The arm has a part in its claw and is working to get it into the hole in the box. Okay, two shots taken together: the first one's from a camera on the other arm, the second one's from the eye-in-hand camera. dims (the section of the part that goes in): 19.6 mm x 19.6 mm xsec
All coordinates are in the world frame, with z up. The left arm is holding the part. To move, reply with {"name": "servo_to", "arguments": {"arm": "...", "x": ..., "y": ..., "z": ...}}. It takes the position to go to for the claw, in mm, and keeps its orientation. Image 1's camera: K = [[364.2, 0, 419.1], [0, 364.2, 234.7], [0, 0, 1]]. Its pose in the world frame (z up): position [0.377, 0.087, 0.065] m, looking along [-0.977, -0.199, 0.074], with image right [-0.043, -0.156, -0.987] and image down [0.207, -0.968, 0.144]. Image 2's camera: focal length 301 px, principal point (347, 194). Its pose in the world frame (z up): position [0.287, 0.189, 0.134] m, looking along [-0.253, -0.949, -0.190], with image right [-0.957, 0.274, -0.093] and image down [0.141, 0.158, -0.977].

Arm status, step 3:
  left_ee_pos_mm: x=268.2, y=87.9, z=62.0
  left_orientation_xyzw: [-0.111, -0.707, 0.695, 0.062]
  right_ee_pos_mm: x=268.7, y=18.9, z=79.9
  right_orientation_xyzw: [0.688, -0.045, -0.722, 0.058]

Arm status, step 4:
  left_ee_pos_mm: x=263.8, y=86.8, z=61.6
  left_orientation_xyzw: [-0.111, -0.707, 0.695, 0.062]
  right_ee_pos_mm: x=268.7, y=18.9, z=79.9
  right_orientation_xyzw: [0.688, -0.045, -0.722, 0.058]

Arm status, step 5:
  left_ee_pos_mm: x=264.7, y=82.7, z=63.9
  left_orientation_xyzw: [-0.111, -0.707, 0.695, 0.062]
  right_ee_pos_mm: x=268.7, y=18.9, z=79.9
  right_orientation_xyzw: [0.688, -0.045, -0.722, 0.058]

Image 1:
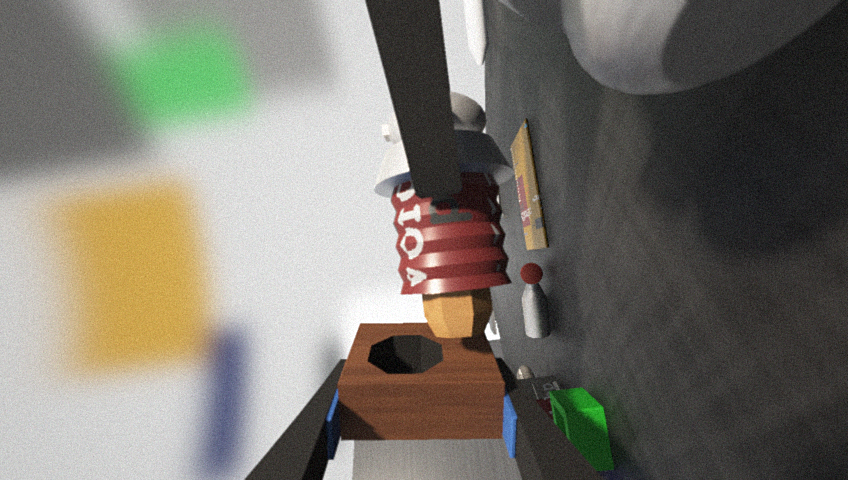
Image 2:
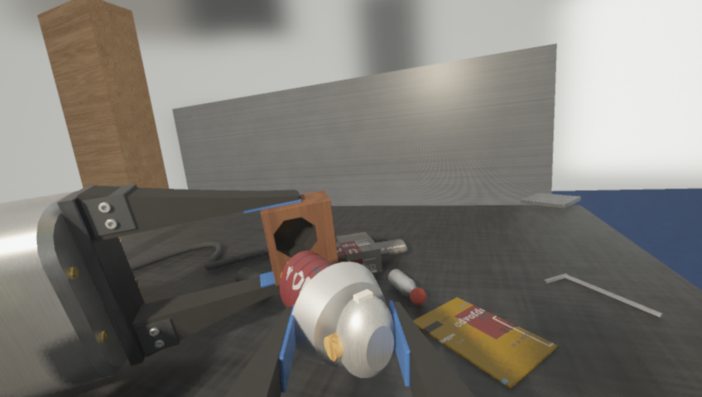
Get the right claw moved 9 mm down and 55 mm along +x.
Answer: {"name": "servo_to", "arguments": {"arm": "right", "x": 323.7, "y": 18.9, "z": 70.9}}
